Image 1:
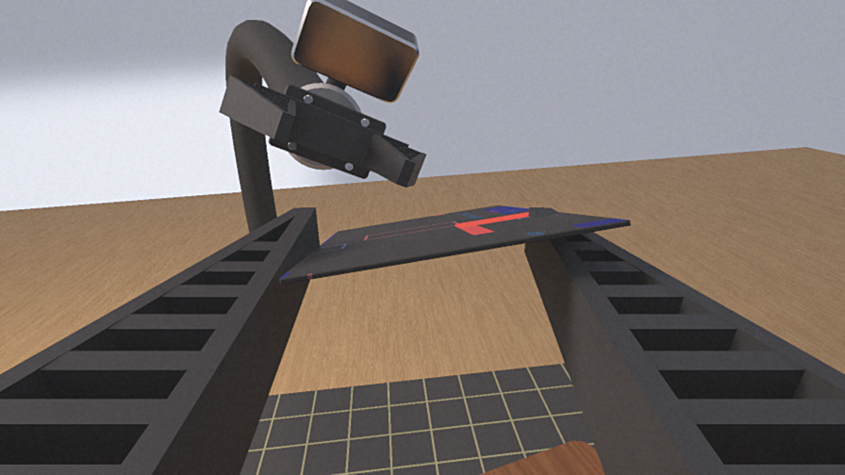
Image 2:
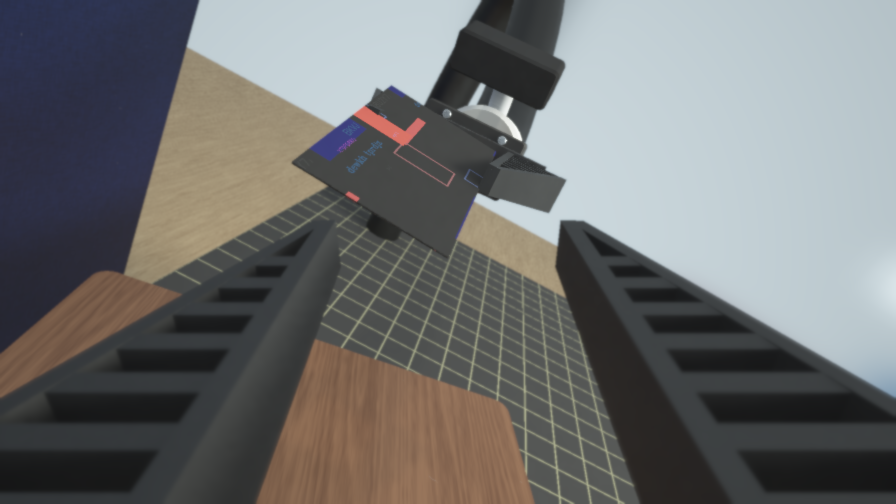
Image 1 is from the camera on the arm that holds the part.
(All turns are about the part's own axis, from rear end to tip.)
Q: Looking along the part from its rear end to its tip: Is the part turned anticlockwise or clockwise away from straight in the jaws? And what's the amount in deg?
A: anticlockwise, 9°
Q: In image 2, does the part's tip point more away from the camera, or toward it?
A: toward
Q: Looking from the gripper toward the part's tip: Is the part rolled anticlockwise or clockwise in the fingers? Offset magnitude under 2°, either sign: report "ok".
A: anticlockwise
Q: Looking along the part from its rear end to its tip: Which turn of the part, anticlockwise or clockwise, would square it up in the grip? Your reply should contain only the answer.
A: clockwise
